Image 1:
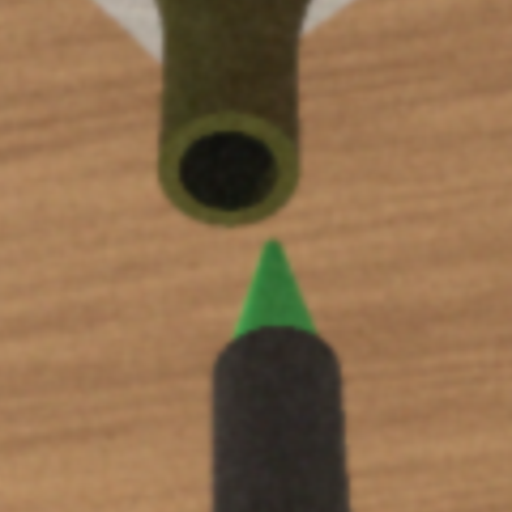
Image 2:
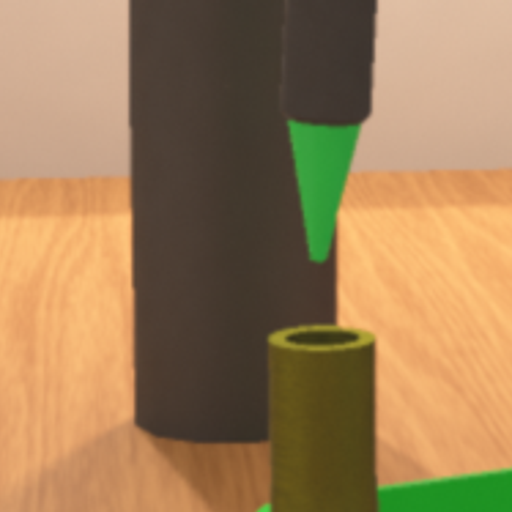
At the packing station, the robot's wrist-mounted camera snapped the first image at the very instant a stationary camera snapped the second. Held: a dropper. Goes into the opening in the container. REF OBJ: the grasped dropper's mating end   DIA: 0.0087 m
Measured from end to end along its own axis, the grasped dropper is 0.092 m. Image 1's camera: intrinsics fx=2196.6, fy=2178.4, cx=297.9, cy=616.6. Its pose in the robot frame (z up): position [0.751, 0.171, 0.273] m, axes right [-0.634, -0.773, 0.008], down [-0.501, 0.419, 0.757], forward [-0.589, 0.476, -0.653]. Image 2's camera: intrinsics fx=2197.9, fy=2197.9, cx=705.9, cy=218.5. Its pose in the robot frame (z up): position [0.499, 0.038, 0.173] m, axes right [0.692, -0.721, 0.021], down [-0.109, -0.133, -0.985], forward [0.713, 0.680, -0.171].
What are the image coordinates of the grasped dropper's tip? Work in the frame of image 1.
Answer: (272, 247)
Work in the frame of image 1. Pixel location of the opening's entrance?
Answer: (228, 171)
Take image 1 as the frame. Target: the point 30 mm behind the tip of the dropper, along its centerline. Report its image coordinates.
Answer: (280, 474)
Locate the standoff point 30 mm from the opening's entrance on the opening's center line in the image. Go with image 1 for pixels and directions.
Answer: (223, 397)
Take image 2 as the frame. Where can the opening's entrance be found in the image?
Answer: (322, 337)
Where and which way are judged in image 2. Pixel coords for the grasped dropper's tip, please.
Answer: (318, 259)
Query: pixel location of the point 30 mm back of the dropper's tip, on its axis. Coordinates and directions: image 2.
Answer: (331, 11)
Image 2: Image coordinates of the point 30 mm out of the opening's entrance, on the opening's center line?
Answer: (320, 95)
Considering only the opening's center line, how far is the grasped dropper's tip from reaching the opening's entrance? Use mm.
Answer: 10.6 mm
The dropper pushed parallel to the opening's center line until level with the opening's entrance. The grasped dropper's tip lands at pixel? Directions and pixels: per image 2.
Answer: (319, 345)
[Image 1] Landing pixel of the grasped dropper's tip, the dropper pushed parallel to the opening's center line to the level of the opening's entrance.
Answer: (272, 172)
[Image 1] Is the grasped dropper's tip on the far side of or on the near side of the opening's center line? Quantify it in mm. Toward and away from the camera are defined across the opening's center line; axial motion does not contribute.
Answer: Far side, 0.1 mm
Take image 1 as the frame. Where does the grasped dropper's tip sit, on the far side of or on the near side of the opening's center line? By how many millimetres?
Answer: Far side, 0.1 mm
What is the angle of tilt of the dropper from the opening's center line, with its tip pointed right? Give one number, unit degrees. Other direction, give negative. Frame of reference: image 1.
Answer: -1
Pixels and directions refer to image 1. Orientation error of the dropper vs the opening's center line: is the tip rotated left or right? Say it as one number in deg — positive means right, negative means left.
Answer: -1
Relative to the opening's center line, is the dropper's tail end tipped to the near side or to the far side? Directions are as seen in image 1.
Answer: Near side
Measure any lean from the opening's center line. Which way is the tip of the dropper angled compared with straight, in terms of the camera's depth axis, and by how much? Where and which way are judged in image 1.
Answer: Away from the camera, 3°
